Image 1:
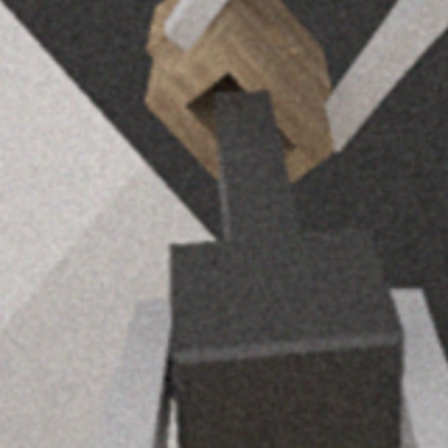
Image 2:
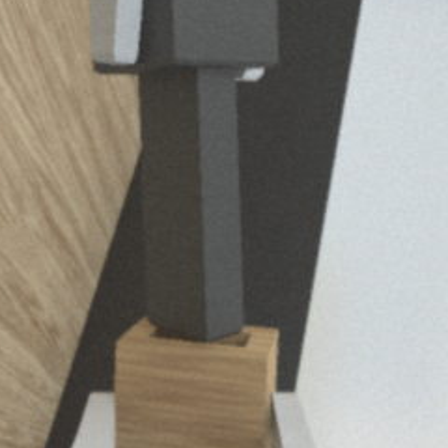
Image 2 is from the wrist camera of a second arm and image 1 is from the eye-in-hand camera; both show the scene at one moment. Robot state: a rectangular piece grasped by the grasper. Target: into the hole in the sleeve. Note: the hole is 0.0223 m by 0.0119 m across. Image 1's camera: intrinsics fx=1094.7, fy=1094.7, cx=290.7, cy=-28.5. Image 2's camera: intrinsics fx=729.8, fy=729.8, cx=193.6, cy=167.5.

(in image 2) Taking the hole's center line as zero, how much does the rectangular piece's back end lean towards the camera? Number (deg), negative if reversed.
0

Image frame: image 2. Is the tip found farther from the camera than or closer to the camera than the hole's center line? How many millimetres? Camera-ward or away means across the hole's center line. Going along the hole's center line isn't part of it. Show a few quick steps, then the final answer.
Image 2: tip at [194, 329], hole at [201, 335]
Image 1: tip at [243, 137], hole at [241, 127]
Let g be the gap along the axis, d the offset away from image 2's camera, and s the offset to the right in image 2
s ≈ -1.5 mm
In image 2 it looks 1.2 mm out along the axis: 0.96 g + 0.28 d = 1.2
In image 1 it looks 0.4 mm across the axis (right is positive): -0.64 d - 0.77 s = 0.4
Solving: g = 0.9 mm, d = 1.2 mm
Answer: 1.2 mm farther

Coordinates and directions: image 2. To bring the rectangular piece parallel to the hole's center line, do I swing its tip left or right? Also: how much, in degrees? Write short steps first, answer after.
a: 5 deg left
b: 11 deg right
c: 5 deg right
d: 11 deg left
Tip at [194, 329]
50 mm back along its center line: [186, 114]
If it were straight, that would be at [204, 114]
The difference has a component of 17.5 px left
At about 4.38 px/mm, that's 17.5 / 4.38 = 4.0 mm
Its back end leans asin(4.0 / 50) = 5° that way, so its tip points right
Answer: a

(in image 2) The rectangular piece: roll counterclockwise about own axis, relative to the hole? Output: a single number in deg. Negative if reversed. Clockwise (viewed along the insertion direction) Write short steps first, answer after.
Across its tip, its midline runs from [179, 334] to [209, 325]
Matched to the hole, that would run from [190, 335] to [198, 324]
So it's rolled about 37° clockwise
Answer: -37

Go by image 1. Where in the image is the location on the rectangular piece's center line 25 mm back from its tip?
[253, 199]

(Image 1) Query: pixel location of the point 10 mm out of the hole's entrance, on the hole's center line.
[241, 148]

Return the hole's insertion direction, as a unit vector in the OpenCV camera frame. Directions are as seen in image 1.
[-0.05, -0.28, 0.96]

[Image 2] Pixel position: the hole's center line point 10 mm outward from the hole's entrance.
[202, 292]

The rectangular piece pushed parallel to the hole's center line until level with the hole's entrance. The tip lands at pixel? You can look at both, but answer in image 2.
[194, 333]

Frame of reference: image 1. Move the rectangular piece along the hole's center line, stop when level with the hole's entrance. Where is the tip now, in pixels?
[243, 135]

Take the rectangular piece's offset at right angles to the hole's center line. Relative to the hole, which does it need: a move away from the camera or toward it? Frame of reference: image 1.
toward

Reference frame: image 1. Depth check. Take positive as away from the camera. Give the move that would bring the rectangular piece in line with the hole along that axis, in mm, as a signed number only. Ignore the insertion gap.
-1.8

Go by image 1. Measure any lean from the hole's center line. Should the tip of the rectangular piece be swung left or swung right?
It should be swung right.

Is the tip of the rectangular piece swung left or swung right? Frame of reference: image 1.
It's swung left.
